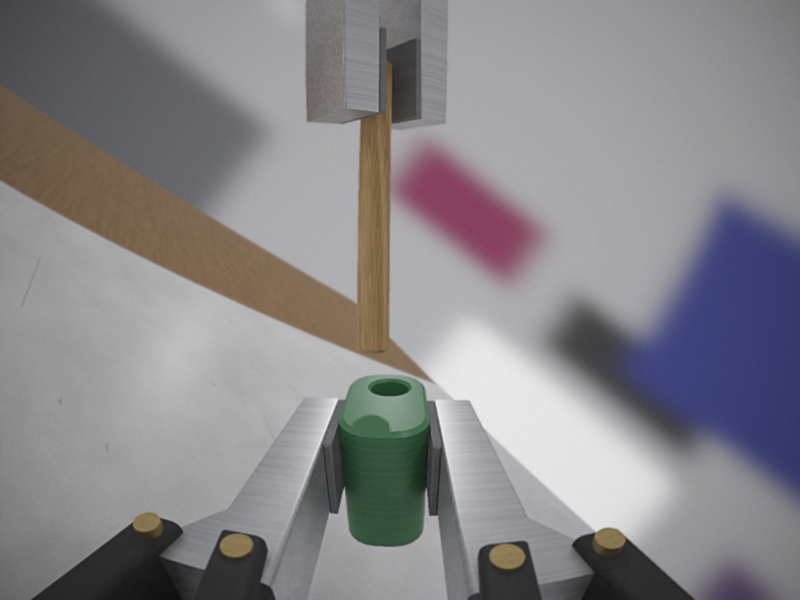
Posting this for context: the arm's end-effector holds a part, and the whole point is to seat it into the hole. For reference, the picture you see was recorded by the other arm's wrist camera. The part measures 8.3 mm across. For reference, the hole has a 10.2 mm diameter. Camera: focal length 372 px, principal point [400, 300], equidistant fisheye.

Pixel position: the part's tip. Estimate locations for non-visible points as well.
[373, 350]
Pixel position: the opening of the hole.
[389, 387]
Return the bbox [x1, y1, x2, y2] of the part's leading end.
[361, 348, 385, 353]
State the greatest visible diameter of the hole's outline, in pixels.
38 px
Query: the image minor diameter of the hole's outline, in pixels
16 px
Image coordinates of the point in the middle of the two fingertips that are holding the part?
[377, 120]
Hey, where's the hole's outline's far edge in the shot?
[389, 379]
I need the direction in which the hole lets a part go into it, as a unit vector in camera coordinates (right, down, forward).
[0.00, 0.98, 0.20]
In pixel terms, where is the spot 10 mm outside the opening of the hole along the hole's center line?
[389, 351]
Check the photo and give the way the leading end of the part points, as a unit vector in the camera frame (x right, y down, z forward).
[-0.01, 1.00, 0.07]
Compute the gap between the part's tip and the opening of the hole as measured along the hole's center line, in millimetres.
10.2 mm
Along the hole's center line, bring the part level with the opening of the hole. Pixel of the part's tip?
[374, 386]
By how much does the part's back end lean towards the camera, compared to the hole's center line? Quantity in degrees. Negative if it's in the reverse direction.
-7
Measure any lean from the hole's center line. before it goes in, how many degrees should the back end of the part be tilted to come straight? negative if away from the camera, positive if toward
+7°
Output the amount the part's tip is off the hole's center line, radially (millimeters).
4.2 mm
